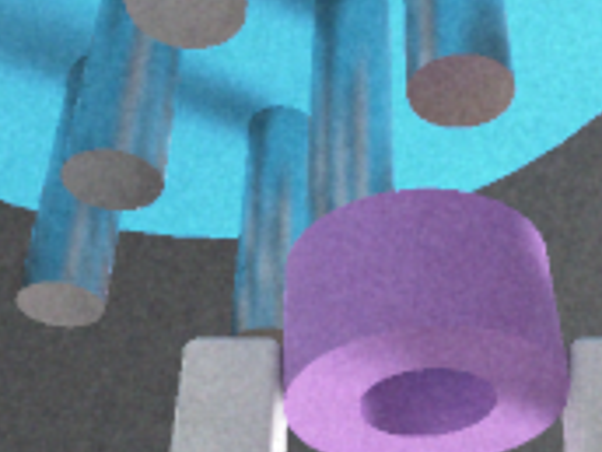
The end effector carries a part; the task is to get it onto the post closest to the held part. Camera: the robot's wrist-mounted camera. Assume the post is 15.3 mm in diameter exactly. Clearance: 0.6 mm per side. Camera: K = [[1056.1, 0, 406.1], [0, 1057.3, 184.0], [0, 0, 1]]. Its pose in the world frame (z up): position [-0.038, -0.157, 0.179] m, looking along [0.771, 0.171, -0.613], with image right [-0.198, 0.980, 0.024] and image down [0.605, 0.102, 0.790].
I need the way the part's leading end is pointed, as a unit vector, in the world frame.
[0.05, -0.03, -1.00]
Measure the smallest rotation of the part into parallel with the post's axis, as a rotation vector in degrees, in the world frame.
[2, 3, 0]
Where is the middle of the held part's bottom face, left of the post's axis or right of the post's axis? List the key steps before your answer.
Leading end at (416, 270), post at (461, 92)
Gap along the axis ≈ 25.3 mm
Pushed straight on, it lands at (410, 123)
Its miss has a component of 51.8 px left
Scale that way ≈ 7.04 px/mm
Offset = 51.8 / 7.04 = 7.4 mm
Answer: Left
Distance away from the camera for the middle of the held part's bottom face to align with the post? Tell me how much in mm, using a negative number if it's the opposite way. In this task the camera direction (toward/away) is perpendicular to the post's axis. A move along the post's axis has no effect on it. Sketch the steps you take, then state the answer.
Leading end at (416, 270), post at (461, 92)
Gap along the axis ≈ 25.3 mm
Pushed straight on, it lands at (410, 123)
Its miss has a component of 27.8 px away from the camera
Scale that way ≈ 4.71 px/mm
Offset = 27.8 / 4.71 = 5.9 mm
Answer: -5.9
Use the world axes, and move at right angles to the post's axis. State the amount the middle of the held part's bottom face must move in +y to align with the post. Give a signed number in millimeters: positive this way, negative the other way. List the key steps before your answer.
Move right ≈ 7.4 mm, along [-0.25, 0.97, 0.00]
Move away from the camera ≈ -5.9 mm, along [0.97, 0.25, 0.00]
y: 7.4 × 0.97 + -5.9 × 0.25 = 5.7 mm
Answer: 5.7
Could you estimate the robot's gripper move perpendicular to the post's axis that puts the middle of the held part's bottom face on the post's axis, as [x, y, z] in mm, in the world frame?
[-7.6, 5.6, 0.0]
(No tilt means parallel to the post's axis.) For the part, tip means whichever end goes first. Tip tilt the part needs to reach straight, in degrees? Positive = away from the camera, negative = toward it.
-2°
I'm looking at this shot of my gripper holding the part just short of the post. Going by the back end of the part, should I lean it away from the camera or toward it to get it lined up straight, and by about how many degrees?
Away from the camera, 2°
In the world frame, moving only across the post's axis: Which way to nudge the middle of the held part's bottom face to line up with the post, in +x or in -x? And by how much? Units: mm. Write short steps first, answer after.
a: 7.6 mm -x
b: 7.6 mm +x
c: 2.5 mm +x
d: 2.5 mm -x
Move right ≈ 7.4 mm, along [-0.25, 0.97, 0.00]
Move away from the camera ≈ -5.9 mm, along [0.97, 0.25, 0.00]
x: 7.4 × -0.25 + -5.9 × 0.97 = -7.6 mm
Answer: a
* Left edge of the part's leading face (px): (286, 281)
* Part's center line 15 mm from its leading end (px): (424, 371)
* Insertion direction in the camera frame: [-0.02, -0.79, 0.61]
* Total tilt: 3 degrees
